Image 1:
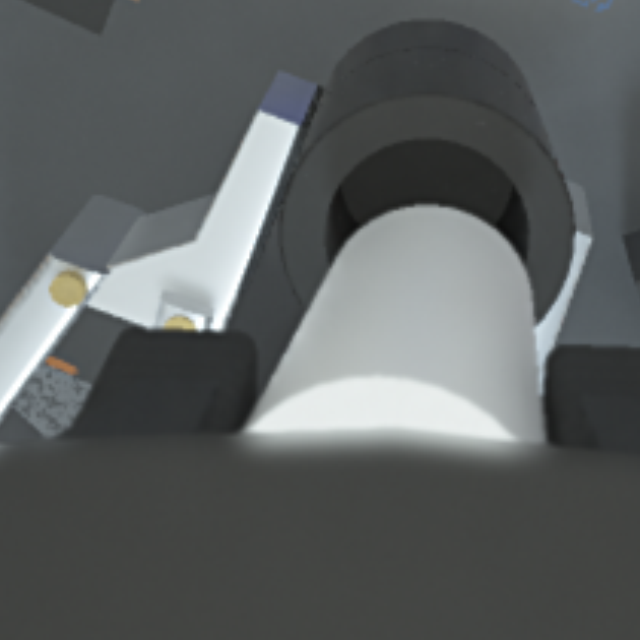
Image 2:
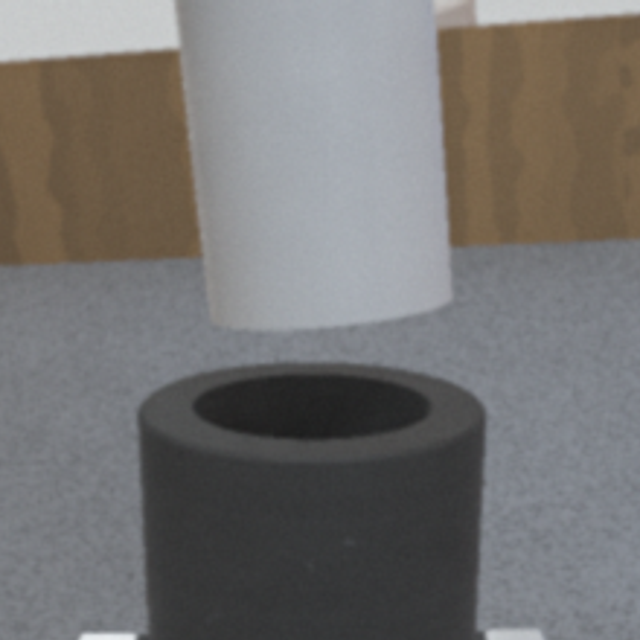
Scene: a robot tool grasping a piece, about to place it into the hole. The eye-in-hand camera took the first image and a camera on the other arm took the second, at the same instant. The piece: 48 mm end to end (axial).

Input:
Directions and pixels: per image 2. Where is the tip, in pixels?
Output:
(331,307)
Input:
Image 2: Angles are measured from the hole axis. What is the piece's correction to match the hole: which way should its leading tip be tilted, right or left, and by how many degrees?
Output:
Left, 5 degrees
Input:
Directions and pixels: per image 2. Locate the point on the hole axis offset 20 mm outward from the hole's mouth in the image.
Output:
(312,168)
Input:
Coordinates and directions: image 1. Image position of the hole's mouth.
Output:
(426,237)
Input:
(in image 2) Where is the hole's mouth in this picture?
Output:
(312,404)
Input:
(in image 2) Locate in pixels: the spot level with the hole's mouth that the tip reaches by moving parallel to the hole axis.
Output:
(330,416)
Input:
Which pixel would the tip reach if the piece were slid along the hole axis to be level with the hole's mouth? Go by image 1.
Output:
(428,273)
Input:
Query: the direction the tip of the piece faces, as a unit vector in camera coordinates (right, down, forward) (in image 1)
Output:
[0.08, -0.17, 0.98]
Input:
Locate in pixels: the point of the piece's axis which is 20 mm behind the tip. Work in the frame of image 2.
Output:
(308,51)
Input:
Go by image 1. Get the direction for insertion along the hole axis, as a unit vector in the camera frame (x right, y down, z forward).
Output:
[0.02, -0.27, 0.96]
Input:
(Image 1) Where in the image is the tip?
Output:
(428,307)
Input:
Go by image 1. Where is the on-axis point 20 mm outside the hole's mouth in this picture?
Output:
(427,312)
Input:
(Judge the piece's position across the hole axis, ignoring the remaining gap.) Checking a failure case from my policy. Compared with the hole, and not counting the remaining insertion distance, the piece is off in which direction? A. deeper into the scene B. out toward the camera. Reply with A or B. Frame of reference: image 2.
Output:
B
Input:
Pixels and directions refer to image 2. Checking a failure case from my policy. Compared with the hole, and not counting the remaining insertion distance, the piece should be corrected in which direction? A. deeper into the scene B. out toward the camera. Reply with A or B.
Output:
A
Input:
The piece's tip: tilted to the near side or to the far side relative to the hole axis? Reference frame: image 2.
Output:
Near side
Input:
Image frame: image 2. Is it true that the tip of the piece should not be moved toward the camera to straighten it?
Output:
Yes
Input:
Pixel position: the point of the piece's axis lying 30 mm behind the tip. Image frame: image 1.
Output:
(404,423)
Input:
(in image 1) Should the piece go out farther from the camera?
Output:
No
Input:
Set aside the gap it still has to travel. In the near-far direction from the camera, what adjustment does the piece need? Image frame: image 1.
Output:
Move it nearer the camera.
